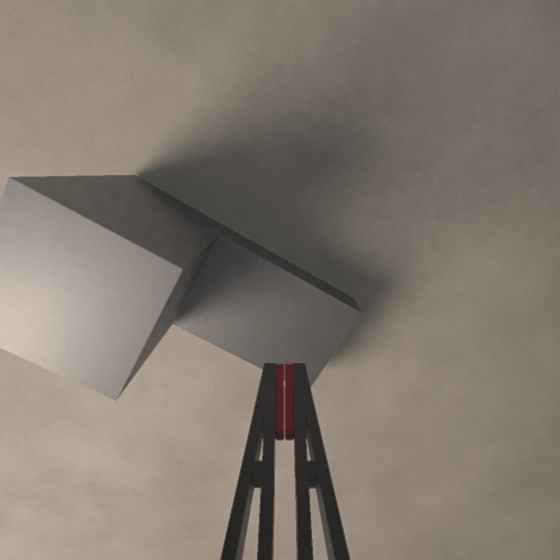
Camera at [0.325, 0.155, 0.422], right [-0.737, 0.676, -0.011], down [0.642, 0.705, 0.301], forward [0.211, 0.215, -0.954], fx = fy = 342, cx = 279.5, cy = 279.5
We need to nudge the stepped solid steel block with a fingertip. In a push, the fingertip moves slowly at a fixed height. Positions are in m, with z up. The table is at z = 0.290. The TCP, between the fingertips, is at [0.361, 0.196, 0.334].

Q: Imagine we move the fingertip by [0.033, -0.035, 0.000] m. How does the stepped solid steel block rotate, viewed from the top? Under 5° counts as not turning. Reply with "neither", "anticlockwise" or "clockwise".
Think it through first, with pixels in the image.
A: The push goes from [284, 368] to [122, 356].
In the image, it goes mostly left.
The center of mass is at [173, 280]. Projected to the push's height, it's at [151, 302].
The push's line passes below the center of mass.
Pushing left, below the center of mass, turns it clockwise.
Answer: clockwise

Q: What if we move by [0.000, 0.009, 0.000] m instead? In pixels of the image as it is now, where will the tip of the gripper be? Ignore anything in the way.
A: [303, 386]

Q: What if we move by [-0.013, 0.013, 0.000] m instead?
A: [346, 370]
